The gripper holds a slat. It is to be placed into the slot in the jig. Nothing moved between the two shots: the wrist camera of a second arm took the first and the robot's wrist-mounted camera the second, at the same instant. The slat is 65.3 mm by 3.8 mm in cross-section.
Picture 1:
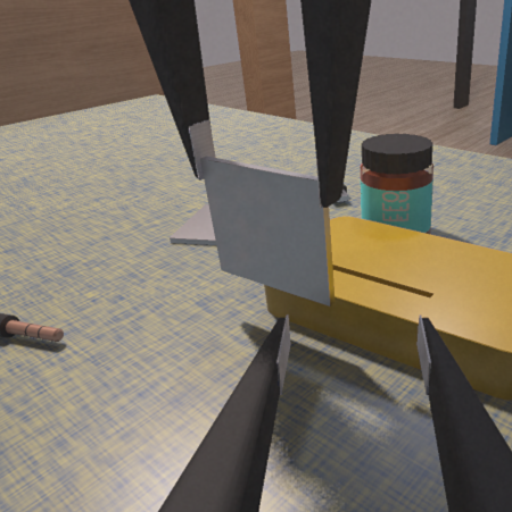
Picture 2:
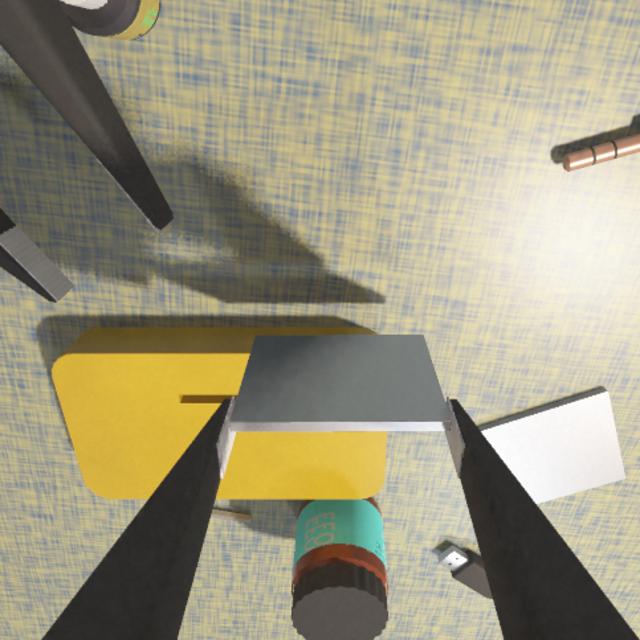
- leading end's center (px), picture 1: (274, 285)
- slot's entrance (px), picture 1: (368, 277)
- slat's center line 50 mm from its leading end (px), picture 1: (261, 183)
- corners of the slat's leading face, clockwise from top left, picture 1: (221, 270), (226, 267), (335, 302), (330, 306)
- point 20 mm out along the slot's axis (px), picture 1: (368, 239)
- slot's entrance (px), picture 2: (258, 399)
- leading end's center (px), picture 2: (339, 339)
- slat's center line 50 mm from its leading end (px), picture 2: (340, 412)
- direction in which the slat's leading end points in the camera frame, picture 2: [-0.01, -0.48, 0.88]
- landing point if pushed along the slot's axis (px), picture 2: (339, 338)
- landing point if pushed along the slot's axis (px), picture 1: (275, 286)

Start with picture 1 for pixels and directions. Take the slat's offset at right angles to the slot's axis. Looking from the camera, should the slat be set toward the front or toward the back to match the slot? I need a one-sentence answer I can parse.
It should be set toward the back.

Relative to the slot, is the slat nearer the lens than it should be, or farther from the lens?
Nearer

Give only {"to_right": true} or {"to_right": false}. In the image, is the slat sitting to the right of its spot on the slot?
{"to_right": false}

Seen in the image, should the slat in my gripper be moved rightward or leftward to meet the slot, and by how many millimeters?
Rightward, 44.3 mm
